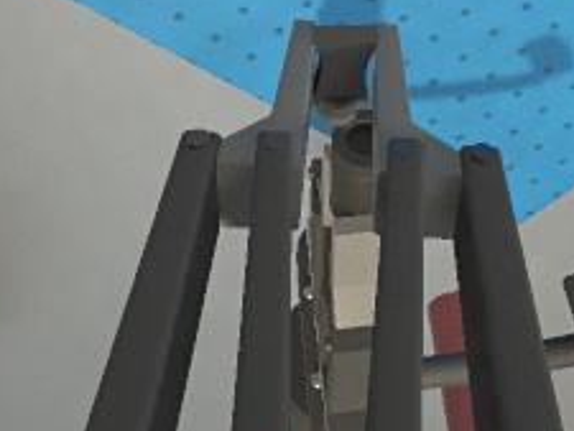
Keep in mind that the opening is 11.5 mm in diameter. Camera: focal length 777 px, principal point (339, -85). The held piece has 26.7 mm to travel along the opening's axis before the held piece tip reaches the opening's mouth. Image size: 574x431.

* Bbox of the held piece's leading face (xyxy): [317, 97, 354, 126]
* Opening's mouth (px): (365, 136)
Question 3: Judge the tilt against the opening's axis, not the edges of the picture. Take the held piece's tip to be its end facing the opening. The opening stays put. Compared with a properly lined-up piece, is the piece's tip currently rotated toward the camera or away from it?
The tip is rotated 7° toward the camera.
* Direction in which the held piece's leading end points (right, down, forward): [-0.09, 0.83, 0.55]
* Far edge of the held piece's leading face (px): (337, 98)
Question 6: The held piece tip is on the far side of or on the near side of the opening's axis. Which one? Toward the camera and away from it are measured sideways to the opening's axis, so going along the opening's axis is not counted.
Near side
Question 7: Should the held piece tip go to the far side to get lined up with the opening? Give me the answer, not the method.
Yes
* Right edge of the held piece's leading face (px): (354, 114)
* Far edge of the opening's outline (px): (366, 120)
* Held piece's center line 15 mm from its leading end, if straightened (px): (337, 75)
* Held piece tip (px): (336, 111)
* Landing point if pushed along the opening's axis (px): (334, 169)
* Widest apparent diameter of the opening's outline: 40 px
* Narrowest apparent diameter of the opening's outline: 34 px
